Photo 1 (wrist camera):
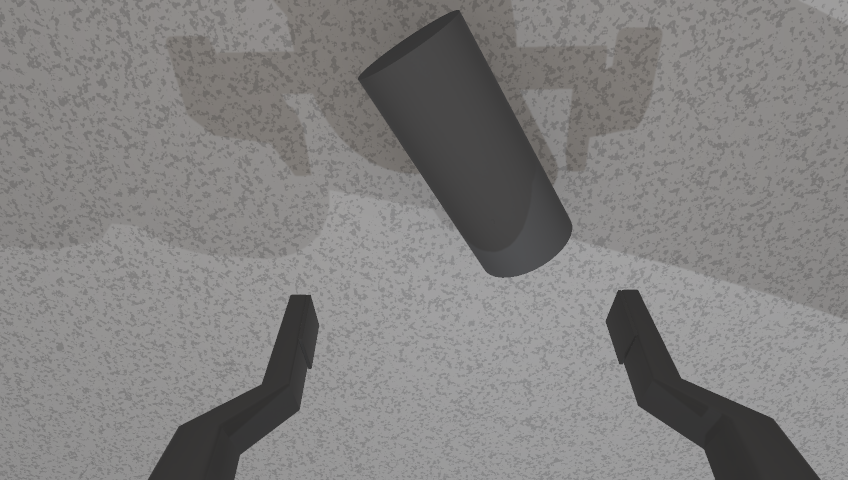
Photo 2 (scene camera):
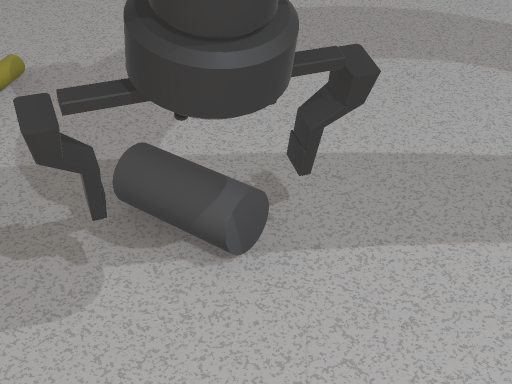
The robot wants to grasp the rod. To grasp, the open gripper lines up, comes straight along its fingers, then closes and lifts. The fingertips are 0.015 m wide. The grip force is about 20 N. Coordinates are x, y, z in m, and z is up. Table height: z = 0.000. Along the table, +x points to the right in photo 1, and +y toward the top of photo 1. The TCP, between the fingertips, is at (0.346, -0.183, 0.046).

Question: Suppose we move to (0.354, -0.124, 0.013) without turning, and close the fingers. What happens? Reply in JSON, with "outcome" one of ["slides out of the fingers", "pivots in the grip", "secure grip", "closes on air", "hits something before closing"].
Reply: {"outcome": "secure grip"}

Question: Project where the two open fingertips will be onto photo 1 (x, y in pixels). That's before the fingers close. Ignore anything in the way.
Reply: (342, 82) and (639, 77)
